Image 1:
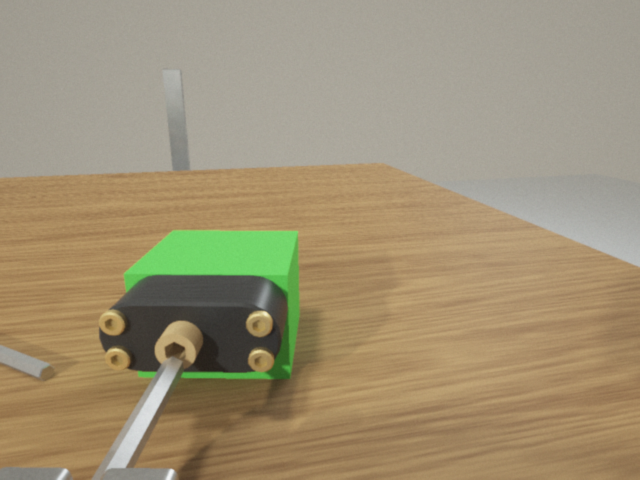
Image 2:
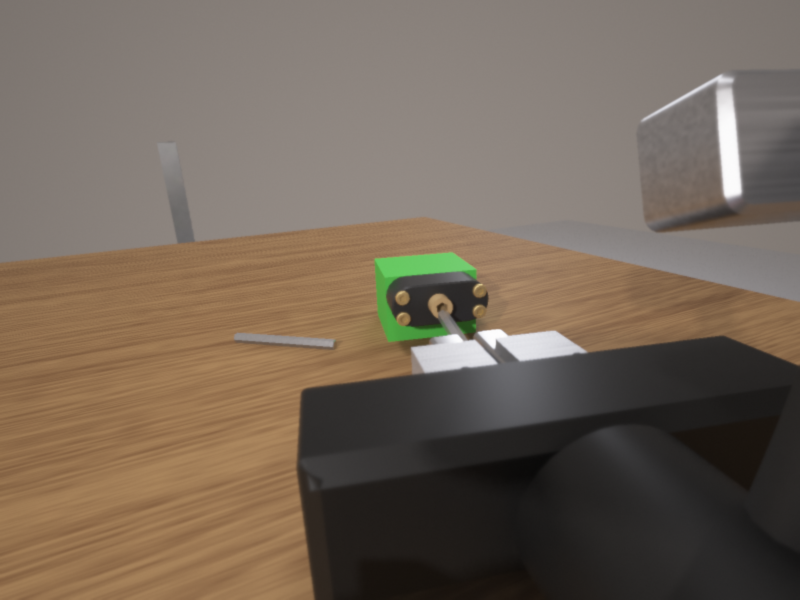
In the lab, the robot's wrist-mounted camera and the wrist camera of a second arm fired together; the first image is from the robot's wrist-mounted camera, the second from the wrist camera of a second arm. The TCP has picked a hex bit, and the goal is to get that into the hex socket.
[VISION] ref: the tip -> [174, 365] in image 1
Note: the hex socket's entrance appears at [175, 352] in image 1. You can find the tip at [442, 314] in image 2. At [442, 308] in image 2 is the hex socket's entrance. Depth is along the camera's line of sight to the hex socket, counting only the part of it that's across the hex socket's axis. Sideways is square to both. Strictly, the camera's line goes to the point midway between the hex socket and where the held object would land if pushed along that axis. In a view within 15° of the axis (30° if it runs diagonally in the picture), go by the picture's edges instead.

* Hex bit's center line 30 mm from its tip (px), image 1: [121, 457]
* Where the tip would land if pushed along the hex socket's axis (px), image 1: [175, 362]
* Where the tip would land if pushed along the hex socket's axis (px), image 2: [442, 314]

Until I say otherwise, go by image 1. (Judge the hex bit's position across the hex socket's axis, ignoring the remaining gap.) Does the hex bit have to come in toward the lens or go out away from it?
in
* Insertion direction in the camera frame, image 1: [0.03, -0.31, 0.95]
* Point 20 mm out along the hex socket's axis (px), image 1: [145, 402]

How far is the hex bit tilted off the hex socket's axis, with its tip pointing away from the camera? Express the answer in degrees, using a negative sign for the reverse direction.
-3

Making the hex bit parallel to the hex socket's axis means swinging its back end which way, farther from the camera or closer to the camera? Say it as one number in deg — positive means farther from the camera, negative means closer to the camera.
-3
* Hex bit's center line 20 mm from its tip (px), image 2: [453, 331]
